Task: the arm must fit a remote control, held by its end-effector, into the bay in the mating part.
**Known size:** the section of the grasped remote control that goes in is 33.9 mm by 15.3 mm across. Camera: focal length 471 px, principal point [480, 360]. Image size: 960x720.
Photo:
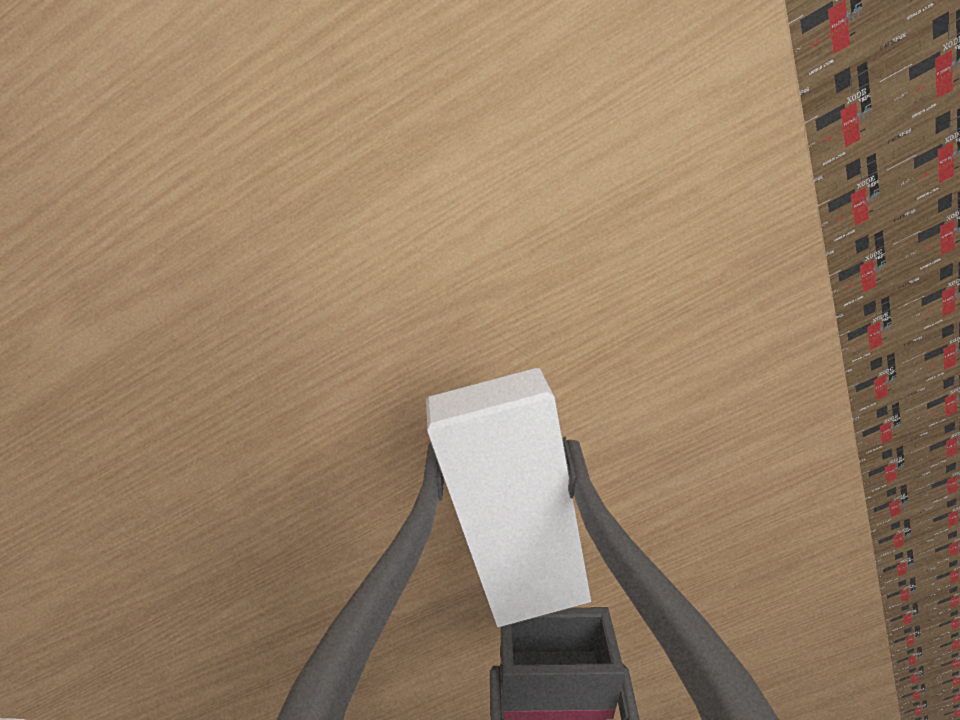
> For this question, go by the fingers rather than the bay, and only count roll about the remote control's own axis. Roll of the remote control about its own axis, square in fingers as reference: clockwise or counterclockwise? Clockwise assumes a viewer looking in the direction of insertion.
counterclockwise

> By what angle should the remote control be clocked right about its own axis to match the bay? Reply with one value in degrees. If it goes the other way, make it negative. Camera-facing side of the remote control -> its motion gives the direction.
-7

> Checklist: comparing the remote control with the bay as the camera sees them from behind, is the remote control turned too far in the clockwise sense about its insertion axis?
No

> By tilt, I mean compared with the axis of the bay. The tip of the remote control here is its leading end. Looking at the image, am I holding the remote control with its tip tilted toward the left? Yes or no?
No

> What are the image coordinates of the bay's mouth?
[559, 638]

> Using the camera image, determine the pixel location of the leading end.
[539, 596]

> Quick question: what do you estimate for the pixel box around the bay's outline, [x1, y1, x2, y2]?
[510, 615, 611, 663]

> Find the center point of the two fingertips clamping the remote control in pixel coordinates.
[503, 448]

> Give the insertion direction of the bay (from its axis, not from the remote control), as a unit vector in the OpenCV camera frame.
[0.02, 0.87, 0.50]

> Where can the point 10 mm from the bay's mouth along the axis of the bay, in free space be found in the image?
[561, 623]

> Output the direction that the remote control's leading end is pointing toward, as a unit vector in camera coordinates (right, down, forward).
[0.22, 0.85, 0.48]

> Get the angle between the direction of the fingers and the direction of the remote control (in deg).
90°

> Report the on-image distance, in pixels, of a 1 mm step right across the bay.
2.7

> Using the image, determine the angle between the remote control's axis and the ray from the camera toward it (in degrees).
34°

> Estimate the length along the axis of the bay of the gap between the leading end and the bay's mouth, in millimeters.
22.1 mm

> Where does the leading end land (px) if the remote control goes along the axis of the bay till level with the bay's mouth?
[536, 631]

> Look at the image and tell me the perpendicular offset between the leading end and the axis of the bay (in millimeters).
8.7 mm
